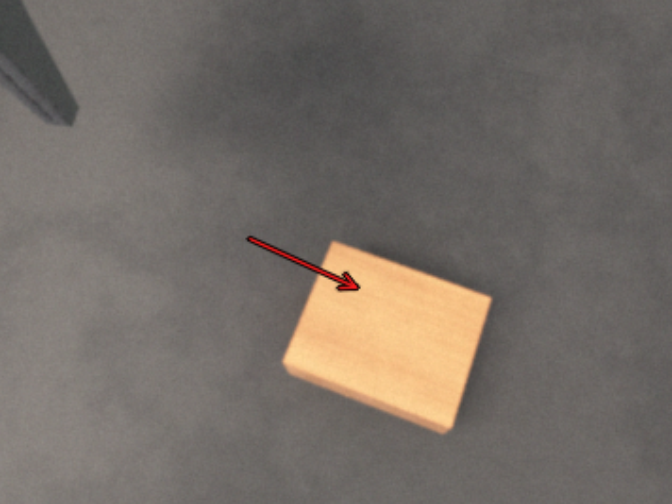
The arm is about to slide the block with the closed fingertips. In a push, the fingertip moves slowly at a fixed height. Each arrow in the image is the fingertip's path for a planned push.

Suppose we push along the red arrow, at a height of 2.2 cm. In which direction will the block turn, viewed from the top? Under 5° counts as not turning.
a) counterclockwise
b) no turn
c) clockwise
c
